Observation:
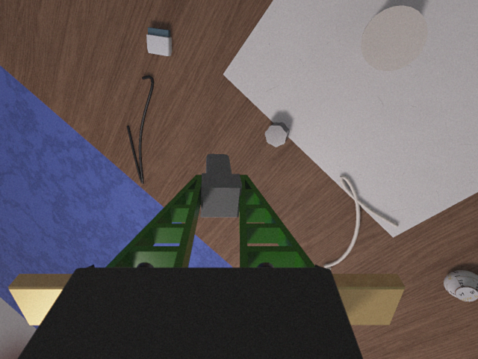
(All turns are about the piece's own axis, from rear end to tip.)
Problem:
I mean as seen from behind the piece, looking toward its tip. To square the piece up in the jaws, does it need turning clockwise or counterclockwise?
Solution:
counterclockwise
